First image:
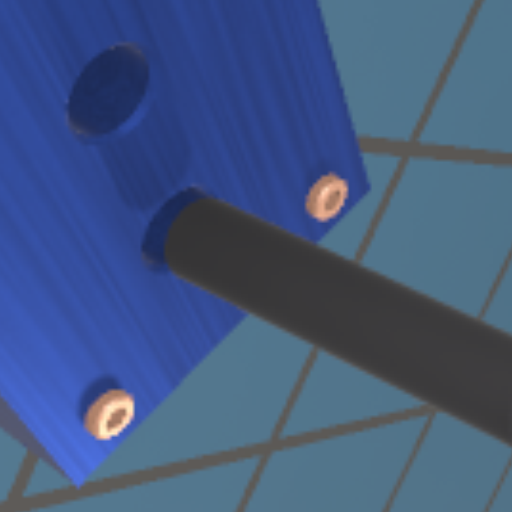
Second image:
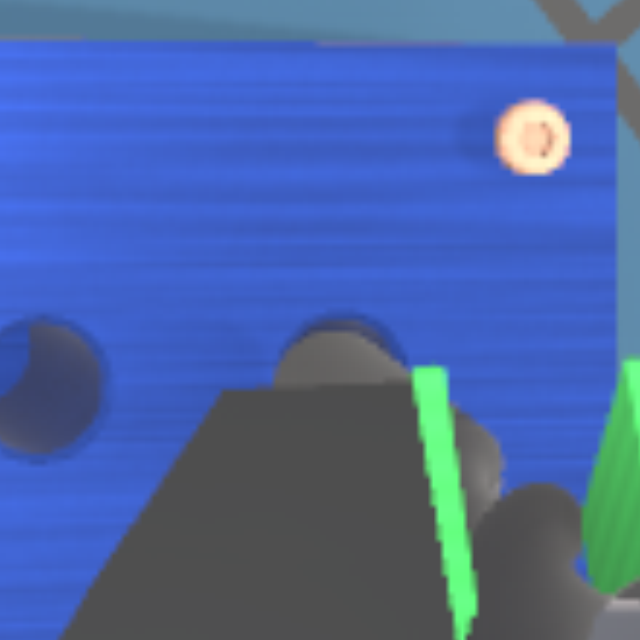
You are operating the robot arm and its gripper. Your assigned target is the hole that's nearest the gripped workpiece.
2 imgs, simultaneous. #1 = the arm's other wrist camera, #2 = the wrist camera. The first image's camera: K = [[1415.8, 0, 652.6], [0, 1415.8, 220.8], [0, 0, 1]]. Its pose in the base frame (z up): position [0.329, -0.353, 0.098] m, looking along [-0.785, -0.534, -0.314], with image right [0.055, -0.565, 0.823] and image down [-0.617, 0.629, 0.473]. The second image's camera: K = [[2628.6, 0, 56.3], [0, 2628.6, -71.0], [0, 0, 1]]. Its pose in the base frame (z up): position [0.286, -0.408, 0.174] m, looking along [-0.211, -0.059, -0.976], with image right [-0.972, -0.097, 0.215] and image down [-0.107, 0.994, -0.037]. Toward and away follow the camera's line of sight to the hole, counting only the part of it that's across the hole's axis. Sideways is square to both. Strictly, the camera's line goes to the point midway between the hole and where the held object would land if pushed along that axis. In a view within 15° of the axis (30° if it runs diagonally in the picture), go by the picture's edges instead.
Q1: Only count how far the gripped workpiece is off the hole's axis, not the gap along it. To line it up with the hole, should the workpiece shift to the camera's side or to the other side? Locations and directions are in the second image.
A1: the other side
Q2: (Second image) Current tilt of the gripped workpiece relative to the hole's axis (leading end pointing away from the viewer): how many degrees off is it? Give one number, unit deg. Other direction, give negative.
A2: 12
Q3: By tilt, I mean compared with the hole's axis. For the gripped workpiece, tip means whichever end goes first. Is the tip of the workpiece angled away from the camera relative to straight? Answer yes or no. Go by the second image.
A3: yes
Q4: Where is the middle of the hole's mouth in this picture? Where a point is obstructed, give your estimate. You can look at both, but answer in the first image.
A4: (181, 229)
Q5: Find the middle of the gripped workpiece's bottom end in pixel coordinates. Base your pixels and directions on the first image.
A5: (194, 235)
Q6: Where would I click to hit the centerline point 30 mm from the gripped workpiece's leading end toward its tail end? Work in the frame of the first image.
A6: (479, 374)
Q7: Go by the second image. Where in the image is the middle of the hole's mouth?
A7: (341, 383)
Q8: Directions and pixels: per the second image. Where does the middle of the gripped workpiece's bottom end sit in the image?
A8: (333, 392)
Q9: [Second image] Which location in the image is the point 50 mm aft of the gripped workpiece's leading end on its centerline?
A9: (472, 536)
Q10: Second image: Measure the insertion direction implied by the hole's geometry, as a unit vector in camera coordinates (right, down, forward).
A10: [-0.22, 0.04, 0.98]
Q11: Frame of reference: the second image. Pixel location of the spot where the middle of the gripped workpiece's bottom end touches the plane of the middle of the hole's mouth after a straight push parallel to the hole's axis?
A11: (321, 387)
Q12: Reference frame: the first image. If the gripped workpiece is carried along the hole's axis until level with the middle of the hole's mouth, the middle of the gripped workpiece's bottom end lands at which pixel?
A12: (175, 222)
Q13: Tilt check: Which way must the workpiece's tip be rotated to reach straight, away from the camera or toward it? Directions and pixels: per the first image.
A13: The tip must be rotated 11° toward the camera.
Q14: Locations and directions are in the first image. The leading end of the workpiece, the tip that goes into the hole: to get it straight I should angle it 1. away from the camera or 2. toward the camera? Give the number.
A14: 2
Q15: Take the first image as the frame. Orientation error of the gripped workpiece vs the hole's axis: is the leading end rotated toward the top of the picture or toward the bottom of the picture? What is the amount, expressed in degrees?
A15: down, 5°
